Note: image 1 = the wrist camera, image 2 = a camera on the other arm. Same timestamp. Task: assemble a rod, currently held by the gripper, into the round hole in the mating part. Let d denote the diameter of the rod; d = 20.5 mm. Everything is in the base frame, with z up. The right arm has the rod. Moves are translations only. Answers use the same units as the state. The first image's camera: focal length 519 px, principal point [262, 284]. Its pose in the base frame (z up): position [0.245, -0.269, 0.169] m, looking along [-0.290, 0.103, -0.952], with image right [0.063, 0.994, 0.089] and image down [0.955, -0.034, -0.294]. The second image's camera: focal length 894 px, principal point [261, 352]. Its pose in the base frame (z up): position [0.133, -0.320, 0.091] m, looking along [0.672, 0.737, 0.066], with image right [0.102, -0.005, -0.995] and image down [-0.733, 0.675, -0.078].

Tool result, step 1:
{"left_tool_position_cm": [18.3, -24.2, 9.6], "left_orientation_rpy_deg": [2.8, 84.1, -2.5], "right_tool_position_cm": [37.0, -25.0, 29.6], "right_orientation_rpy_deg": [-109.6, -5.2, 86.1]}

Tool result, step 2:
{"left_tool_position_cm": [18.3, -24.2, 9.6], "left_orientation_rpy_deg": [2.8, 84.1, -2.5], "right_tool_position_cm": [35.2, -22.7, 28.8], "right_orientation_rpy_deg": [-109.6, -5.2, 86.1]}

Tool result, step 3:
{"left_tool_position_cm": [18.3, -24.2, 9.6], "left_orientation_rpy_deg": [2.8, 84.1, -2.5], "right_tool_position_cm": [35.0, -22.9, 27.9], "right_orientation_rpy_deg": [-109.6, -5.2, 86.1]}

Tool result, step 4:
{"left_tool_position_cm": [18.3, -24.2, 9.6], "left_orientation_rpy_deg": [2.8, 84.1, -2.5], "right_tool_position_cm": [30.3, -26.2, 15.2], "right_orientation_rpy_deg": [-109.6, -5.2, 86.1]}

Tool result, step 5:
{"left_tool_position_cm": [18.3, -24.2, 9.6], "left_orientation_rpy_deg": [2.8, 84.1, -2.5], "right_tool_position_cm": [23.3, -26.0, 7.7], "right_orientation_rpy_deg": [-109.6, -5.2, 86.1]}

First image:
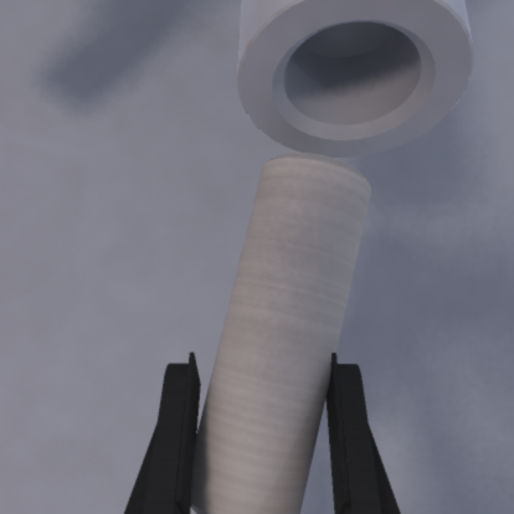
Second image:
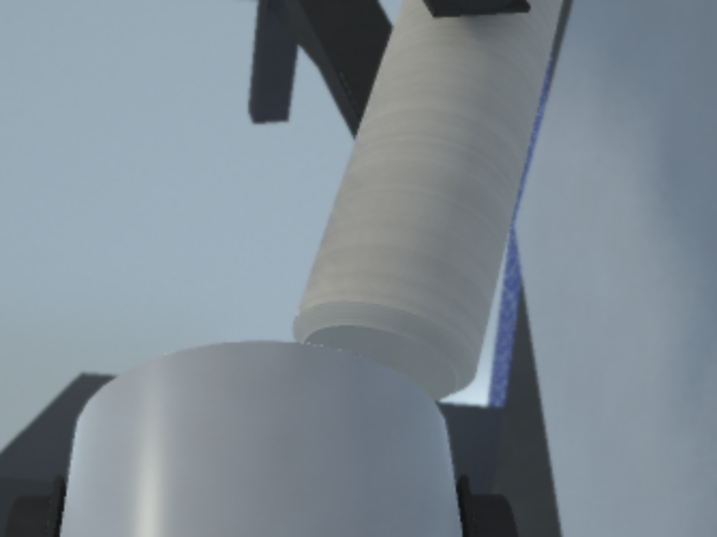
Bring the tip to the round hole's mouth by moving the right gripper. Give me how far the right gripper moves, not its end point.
[-0.9, 0.4, 1.2]
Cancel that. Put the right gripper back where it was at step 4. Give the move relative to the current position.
[7.0, -0.2, 7.5]
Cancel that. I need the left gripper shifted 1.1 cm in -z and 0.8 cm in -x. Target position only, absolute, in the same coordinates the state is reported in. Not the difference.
[17.5, -24.2, 8.5]
